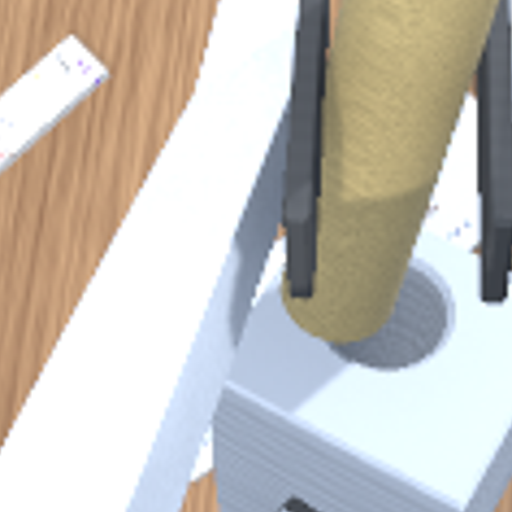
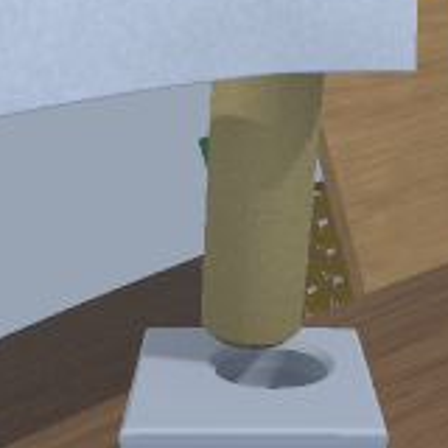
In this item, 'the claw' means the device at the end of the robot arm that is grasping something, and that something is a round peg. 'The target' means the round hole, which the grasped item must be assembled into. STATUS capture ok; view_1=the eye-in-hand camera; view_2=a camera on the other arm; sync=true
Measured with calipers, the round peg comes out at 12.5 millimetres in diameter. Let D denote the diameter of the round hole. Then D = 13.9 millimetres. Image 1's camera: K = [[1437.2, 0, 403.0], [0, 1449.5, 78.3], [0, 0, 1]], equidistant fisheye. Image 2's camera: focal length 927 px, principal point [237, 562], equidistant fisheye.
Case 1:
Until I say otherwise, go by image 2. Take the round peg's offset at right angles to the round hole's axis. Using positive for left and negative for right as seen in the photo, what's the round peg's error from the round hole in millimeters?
+2.7 mm
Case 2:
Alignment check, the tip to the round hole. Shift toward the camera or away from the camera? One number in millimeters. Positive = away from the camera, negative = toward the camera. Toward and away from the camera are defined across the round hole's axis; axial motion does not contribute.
-4.7
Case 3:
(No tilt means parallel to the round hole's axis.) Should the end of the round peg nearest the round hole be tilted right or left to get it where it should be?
right
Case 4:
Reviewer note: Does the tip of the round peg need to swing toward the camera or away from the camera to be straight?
The tip needs to swing 5° toward the camera.
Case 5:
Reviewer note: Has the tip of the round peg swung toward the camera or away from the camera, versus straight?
The tip has swung 5° away from the camera.
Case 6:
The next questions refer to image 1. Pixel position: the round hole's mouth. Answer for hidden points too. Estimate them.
[385, 309]
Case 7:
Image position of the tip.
[336, 297]
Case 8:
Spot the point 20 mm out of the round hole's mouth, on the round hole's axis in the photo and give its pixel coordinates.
[397, 208]
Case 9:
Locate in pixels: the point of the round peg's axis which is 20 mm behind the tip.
[365, 193]
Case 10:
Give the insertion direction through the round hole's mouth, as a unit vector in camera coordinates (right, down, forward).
[-0.07, 0.63, 0.77]
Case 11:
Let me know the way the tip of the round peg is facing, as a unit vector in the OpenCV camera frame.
[-0.18, 0.62, 0.76]
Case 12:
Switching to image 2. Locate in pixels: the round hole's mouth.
[271, 362]
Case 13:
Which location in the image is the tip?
[250, 331]
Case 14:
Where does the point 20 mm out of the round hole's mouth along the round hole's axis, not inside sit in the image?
[274, 204]
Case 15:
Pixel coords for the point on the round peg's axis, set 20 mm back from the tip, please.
[260, 181]
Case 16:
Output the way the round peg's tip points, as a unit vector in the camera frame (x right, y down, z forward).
[-0.05, 0.76, 0.65]
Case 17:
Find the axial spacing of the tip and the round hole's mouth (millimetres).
2.3 mm
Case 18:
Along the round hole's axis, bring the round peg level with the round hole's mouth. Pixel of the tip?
[250, 348]
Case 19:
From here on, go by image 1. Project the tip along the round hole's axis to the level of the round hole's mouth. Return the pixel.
[335, 308]
